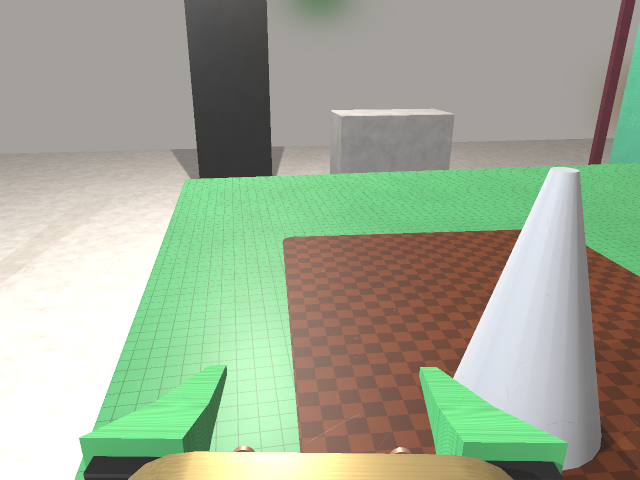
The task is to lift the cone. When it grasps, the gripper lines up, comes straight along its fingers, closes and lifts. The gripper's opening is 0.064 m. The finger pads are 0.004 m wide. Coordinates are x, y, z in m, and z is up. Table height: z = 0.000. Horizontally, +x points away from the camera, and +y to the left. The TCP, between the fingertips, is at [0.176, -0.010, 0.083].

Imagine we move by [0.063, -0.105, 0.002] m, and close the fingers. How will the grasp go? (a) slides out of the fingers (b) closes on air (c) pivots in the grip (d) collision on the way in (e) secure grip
a

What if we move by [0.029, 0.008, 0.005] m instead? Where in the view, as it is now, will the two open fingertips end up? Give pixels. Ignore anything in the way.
[219, 311] and [385, 313]

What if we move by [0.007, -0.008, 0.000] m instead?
[254, 355] and [439, 357]

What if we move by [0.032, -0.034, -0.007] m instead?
[327, 334] and [487, 335]
